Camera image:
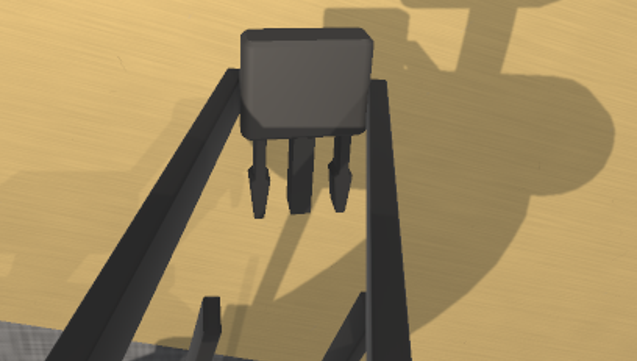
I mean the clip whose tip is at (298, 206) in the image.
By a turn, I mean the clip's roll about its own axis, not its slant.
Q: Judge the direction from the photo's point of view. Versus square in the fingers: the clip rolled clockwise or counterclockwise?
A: counterclockwise

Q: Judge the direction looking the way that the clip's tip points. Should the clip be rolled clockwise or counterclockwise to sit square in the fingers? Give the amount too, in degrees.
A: 16° clockwise
